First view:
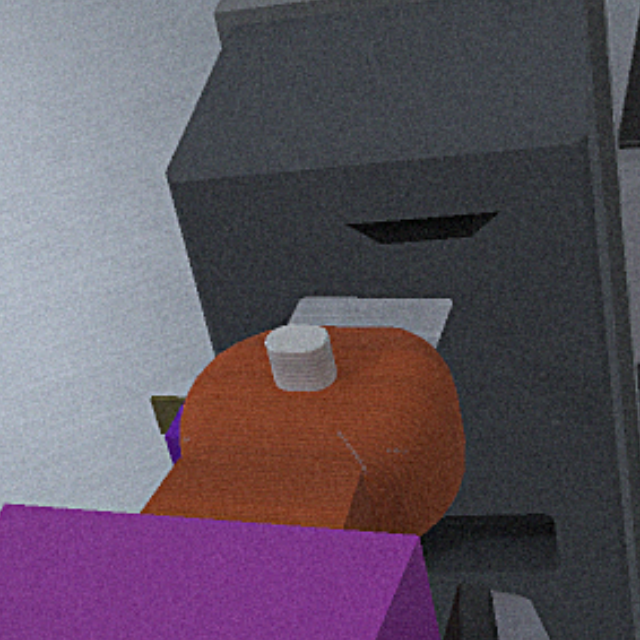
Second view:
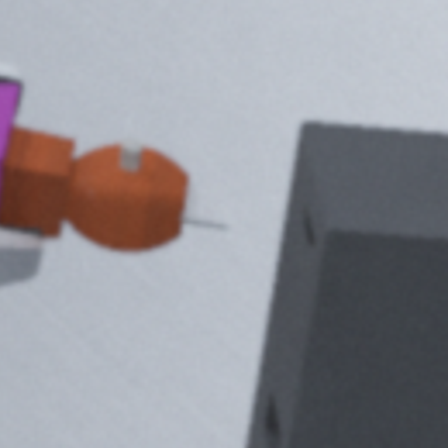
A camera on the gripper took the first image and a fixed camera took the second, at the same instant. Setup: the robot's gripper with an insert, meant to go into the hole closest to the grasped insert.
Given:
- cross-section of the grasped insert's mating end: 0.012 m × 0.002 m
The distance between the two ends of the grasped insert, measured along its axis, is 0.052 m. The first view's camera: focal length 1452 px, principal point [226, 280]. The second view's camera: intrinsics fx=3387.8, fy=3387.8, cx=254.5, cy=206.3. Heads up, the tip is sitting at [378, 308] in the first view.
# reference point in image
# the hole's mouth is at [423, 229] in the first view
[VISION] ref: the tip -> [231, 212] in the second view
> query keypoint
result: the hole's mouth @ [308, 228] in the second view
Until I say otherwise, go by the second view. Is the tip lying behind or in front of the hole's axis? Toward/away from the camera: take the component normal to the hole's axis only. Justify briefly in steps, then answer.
The second view: tip at [231, 212], hole at [308, 228]
The first view: tip at [378, 308], hole at [423, 229]
Let g be the gap along the axis, d the offset away from the second view's camera, and s the offset downward in the second view
s ≈ -1.3 mm
In the second view it looks 11.3 mm out along the axis: 0.98 g + 0.17 d = 11.3
In the first view it looks -2.5 mm across the axis (right is positive): -0.73 d + 0.68 s = -2.5
Solving: g = 11.1 mm, d = 2.2 mm
So: Behind
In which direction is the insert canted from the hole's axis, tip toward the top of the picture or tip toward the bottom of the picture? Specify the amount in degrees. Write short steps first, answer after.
Tip at [231, 212]
30 mm back along its center line: [25, 182]
If it were straight, that would be at [24, 195]
The difference has a component of 13.1 px toward the top of the picture
At about 6.97 px/mm, that's 13.1 / 6.97 = 1.9 mm
Its tail end leans asin(1.9 / 30) = 4° that way, so its tip points toward the bottom of the picture
So: Down, 4°
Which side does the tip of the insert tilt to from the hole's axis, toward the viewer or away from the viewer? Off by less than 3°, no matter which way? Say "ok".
Toward
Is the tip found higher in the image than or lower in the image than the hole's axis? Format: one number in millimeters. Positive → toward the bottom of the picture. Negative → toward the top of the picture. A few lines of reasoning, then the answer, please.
Tip at [231, 212], hole at [308, 228]
Gap along the axis ≈ 11.1 mm
Pushed straight in, it lands at [306, 218]
Its miss has a component of 9.0 px toward the top of the picture
Scale that way ≈ 6.92 px/mm
Offset = 9.0 / 6.92 = 1.3 mm
So: -1.3
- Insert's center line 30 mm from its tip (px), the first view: [252, 598]
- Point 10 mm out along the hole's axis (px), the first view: [413, 299]
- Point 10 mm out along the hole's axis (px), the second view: [240, 222]
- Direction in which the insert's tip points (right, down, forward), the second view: [0.99, 0.14, 0.02]
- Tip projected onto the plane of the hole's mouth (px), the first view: [392, 230]
